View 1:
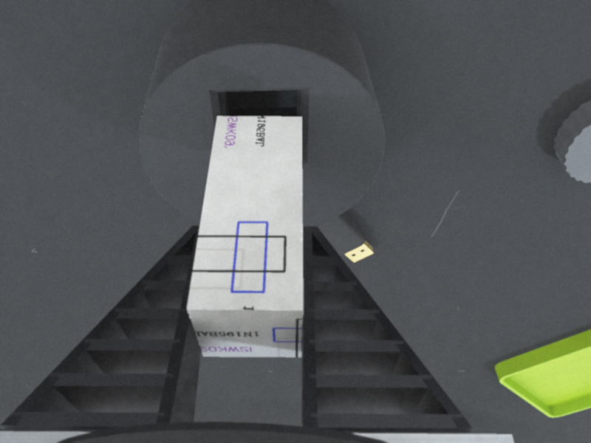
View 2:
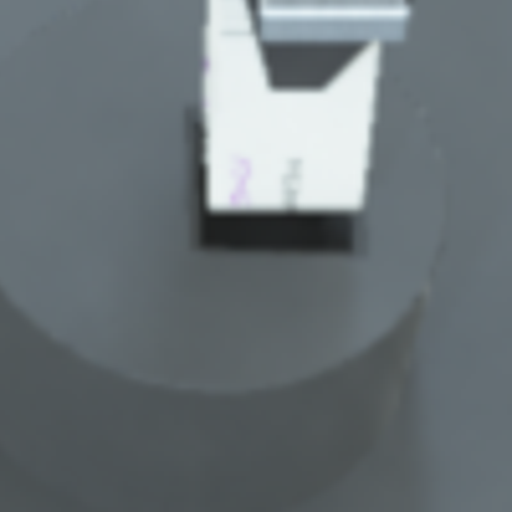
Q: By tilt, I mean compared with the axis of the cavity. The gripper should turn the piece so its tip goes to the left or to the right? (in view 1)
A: So the tip goes to the left.

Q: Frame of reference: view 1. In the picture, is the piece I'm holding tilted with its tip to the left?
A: No

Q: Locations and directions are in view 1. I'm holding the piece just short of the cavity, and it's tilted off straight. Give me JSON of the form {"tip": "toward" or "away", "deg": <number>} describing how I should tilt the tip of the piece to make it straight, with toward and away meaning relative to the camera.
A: {"tip": "away", "deg": 4}

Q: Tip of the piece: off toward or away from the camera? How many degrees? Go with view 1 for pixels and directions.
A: Toward, 4°

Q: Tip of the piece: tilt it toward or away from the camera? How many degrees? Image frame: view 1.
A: Away, 4°
